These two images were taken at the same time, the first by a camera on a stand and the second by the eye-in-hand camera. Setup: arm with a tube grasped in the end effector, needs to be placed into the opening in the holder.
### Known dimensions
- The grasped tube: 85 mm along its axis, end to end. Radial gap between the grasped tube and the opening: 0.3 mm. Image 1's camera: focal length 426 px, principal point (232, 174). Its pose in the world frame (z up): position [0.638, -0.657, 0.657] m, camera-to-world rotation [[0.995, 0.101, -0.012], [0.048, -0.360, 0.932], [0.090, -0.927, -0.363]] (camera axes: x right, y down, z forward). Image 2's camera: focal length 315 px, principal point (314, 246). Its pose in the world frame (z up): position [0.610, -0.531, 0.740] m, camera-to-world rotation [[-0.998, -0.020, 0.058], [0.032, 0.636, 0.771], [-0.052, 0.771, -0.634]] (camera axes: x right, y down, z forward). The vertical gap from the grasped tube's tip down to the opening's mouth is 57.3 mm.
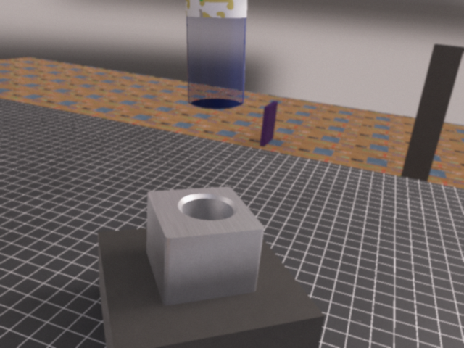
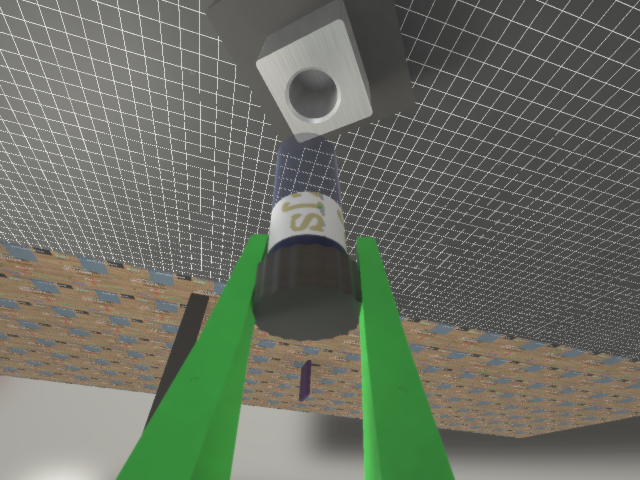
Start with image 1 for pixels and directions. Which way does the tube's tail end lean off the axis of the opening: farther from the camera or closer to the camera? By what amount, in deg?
0°

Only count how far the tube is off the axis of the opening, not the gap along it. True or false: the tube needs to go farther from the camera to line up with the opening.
False

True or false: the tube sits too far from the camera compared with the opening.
True

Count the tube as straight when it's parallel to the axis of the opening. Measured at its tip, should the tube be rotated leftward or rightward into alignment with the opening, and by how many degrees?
Leftward, 4°
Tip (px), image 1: (216, 103)
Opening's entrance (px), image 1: (207, 206)
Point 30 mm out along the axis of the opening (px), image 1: (211, 155)
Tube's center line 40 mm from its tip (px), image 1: (216, 20)
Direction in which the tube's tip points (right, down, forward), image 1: [-0.02, 0.93, 0.37]
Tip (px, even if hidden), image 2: (306, 158)
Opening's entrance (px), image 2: (312, 97)
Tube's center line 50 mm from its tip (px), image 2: (307, 234)
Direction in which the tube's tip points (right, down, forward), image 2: [-0.02, -0.76, 0.65]
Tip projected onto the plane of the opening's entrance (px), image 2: (313, 101)
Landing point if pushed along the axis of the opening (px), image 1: (208, 204)

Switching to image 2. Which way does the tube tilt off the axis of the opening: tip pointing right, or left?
Left

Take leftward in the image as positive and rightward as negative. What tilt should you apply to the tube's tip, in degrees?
-4°

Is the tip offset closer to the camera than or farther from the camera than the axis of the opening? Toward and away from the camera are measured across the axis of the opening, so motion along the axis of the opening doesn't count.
Farther
